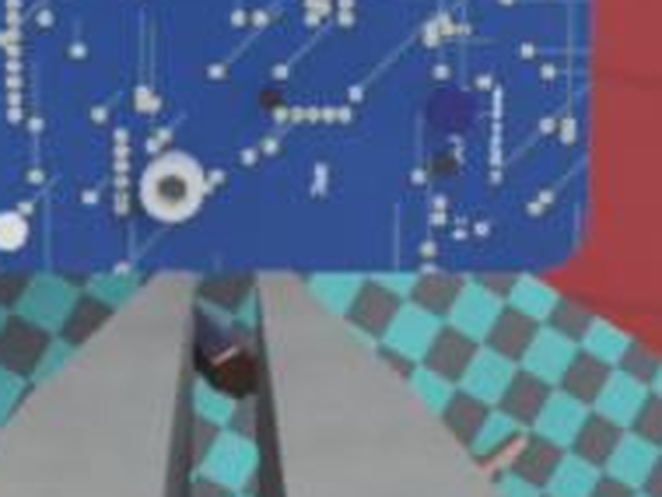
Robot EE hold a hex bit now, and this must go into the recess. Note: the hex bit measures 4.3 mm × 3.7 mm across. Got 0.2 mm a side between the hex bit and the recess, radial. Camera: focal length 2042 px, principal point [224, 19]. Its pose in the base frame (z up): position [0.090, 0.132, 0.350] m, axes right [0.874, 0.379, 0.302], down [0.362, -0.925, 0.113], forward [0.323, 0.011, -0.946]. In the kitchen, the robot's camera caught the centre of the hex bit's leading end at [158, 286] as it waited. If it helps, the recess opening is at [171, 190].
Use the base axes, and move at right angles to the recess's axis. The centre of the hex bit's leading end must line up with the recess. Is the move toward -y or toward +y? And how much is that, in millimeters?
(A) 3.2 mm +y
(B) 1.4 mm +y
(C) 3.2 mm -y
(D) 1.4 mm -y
D
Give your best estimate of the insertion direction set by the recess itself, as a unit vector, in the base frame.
[0.28, 0.12, -0.95]
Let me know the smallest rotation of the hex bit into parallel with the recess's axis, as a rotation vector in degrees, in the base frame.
[9, -5, 2]
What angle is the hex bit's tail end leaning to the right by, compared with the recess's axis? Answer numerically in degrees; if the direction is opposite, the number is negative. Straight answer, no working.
8.2
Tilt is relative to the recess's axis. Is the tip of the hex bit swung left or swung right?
It's swung left.
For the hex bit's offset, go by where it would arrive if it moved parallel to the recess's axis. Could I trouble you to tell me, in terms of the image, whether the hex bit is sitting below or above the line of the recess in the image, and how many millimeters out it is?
Above, 1.5 mm
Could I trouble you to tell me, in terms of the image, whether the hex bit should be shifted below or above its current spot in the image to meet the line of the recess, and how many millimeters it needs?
Below, 1.5 mm
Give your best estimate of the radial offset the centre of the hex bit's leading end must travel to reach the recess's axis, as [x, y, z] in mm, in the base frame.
[0.6, -1.4, 0.0]
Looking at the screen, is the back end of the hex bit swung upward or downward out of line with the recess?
upward
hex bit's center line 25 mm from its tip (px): [188, 321]
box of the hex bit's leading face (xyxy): [139, 267, 176, 306]
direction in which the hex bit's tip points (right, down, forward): [-0.14, 0.01, 0.99]
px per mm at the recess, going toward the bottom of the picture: 7.6
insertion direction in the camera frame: [0.00, -0.12, 0.99]
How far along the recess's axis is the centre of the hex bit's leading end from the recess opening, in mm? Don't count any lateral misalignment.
Hard to tell when looking along the axis: about 39 to 66 mm. A side view would help.
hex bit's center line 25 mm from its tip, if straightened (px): [149, 355]
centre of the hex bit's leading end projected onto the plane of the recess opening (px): [172, 179]
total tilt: 10.8°
